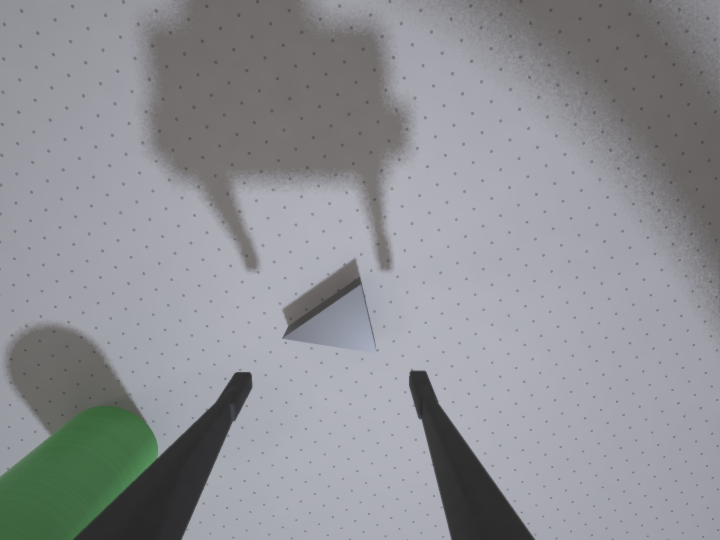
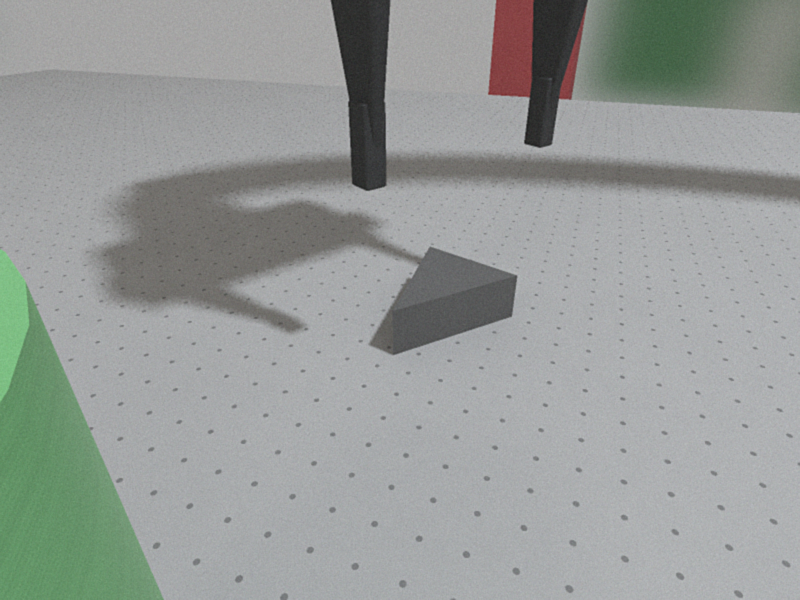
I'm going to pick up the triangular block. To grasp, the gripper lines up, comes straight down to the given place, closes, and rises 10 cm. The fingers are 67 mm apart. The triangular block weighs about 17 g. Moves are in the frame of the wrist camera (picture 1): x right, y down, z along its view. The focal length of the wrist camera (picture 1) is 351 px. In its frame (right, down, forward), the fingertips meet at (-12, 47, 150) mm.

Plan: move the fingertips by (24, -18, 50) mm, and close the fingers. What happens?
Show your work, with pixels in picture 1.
Open fingertips: (321, 321) and (439, 320)
Their height above the table: 11 mm
Way in: a finger hits the triangular block at (318, 320).
Answer: A finger hits the triangular block on the way in.

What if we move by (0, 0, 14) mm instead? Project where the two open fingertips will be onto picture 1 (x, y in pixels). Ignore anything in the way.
(261, 370) and (404, 369)

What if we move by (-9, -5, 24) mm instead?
(248, 354) and (383, 353)

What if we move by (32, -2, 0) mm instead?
(326, 376) and (482, 374)

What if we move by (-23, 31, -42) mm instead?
(135, 523) and (353, 520)

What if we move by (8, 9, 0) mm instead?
(271, 400) and (428, 399)

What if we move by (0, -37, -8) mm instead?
(246, 293) and (411, 292)

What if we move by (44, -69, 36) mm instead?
(356, 229) and (482, 228)

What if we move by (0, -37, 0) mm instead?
(252, 292) and (408, 291)
